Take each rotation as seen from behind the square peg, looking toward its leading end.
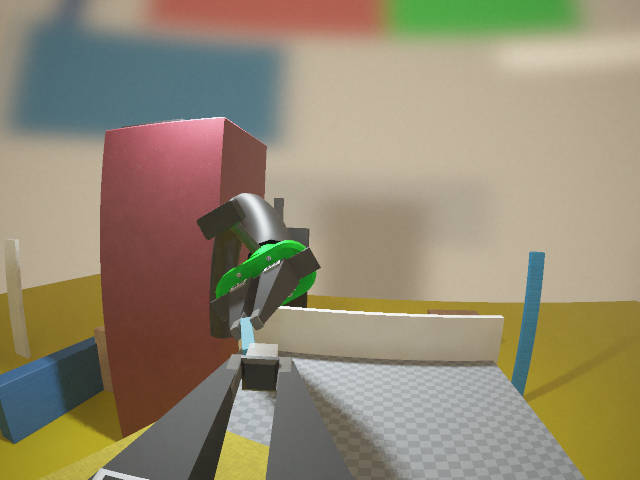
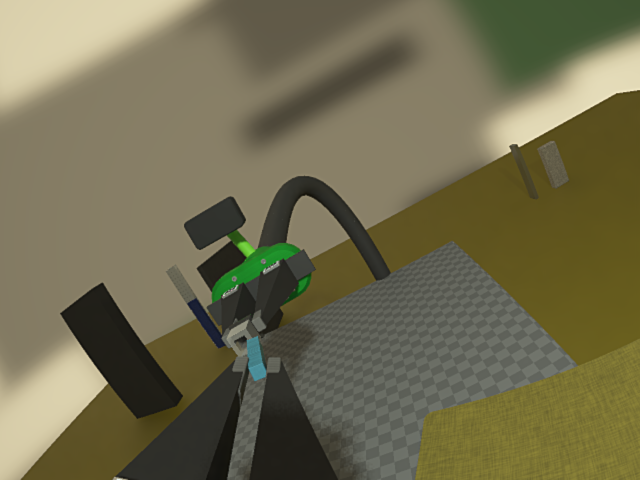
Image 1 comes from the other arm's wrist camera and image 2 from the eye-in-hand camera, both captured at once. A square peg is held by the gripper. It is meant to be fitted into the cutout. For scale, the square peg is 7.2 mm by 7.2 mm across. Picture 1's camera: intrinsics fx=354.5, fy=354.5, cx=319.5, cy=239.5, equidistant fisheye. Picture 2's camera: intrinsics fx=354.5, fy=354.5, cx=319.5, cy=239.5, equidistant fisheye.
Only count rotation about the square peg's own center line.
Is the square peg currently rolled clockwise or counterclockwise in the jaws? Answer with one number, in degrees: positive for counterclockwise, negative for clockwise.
22
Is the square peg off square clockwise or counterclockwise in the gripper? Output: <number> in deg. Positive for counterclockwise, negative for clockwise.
22
